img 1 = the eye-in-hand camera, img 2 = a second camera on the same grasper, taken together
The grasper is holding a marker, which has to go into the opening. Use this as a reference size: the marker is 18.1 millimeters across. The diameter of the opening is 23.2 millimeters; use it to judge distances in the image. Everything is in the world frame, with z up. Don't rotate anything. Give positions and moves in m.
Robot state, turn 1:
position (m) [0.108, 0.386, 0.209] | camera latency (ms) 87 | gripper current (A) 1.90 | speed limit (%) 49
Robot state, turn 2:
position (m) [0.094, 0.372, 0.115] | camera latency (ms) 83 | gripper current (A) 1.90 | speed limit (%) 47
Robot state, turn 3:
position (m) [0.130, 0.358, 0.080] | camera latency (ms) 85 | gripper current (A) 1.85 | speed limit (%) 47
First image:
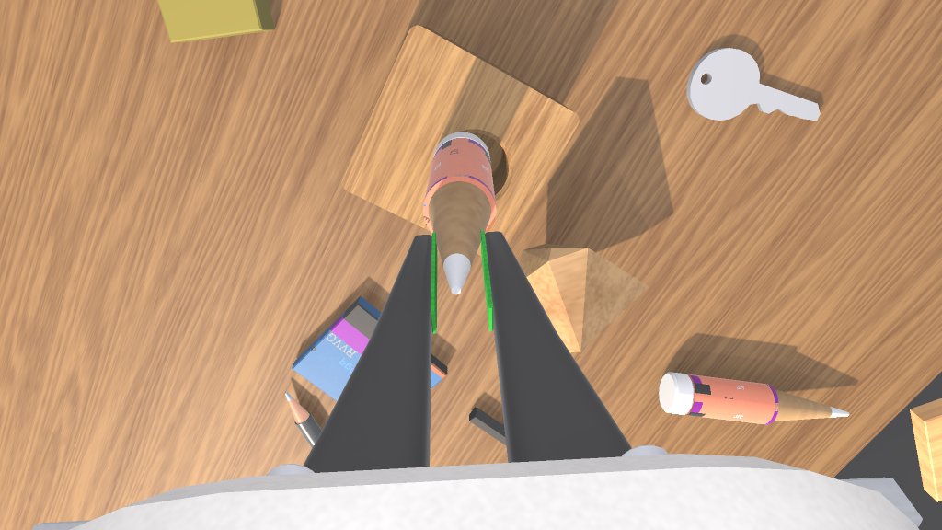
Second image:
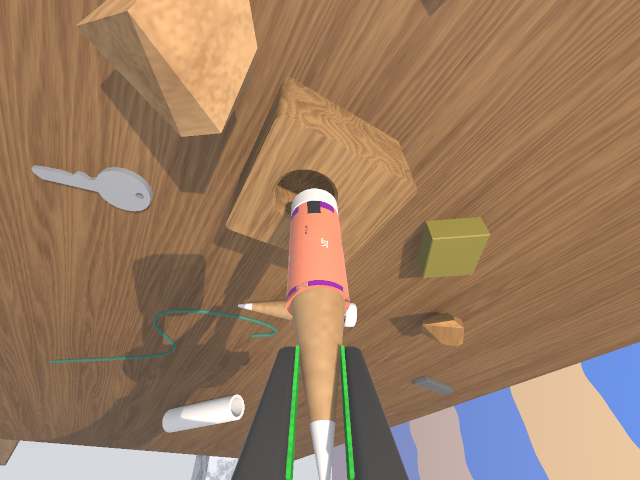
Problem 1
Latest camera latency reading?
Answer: 85 ms
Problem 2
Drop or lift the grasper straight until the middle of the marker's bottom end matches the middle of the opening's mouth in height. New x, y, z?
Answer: [0.130, 0.358, 0.079]
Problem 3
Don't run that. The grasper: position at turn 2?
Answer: [0.094, 0.372, 0.115]
